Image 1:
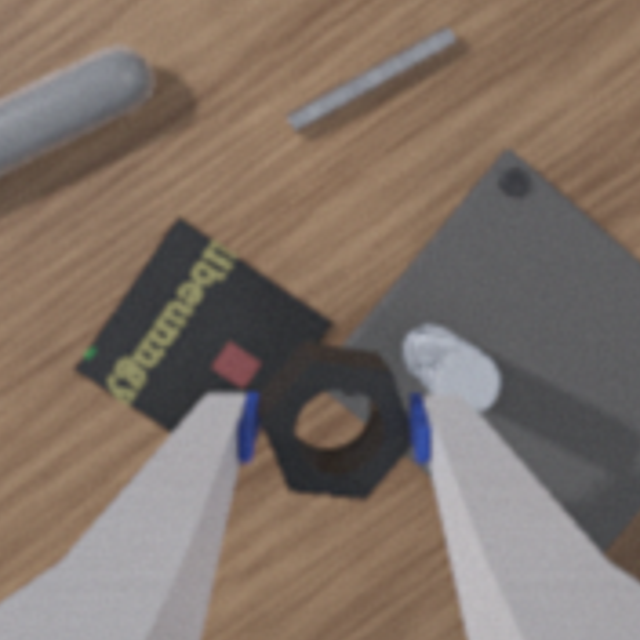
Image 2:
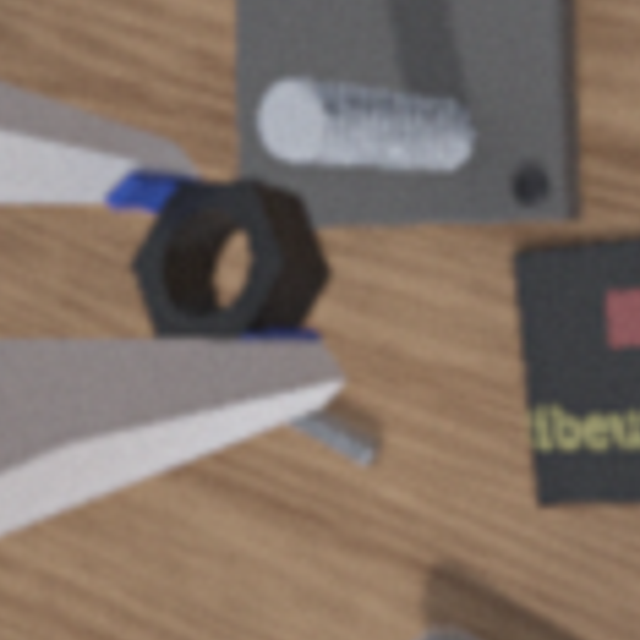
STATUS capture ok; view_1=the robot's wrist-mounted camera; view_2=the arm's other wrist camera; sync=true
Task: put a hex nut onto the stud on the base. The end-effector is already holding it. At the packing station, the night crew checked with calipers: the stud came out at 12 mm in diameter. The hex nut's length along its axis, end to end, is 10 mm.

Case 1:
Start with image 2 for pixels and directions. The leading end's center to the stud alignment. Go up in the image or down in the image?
Up

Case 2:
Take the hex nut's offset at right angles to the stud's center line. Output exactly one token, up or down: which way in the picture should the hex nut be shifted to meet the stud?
up

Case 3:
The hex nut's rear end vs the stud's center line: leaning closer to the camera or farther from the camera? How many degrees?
2° closer

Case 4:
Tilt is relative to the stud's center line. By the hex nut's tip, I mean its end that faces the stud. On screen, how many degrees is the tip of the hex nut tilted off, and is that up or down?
9°, down

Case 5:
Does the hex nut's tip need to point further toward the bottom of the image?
No

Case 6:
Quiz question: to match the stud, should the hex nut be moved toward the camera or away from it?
Away from it

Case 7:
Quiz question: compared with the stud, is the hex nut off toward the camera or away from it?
Toward it
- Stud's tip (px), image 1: (468, 383)
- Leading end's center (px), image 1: (328, 408)
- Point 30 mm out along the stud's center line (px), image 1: (511, 418)
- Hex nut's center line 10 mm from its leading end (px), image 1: (339, 432)
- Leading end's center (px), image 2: (258, 274)
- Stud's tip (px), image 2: (289, 119)
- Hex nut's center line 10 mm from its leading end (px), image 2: (204, 263)
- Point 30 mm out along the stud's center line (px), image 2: (139, 104)
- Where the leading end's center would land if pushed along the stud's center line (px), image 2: (385, 267)
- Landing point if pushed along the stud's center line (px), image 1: (319, 377)

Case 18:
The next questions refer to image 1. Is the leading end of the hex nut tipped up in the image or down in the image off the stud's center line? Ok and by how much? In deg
8° up

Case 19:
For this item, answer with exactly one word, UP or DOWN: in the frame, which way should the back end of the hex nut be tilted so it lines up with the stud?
UP
